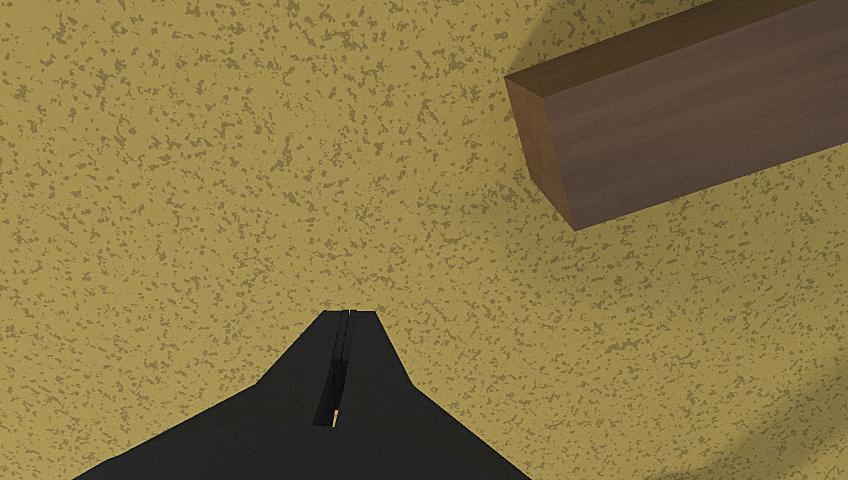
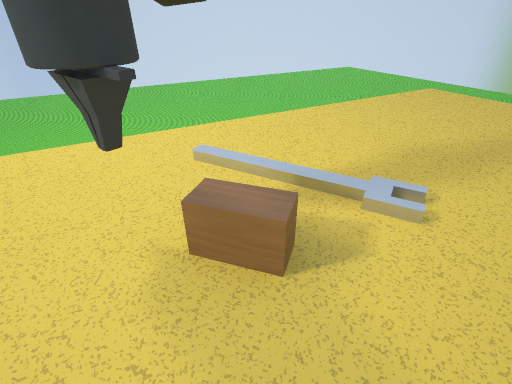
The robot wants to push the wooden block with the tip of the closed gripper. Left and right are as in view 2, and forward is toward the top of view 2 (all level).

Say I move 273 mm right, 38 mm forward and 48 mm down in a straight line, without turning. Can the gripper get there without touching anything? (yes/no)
yes
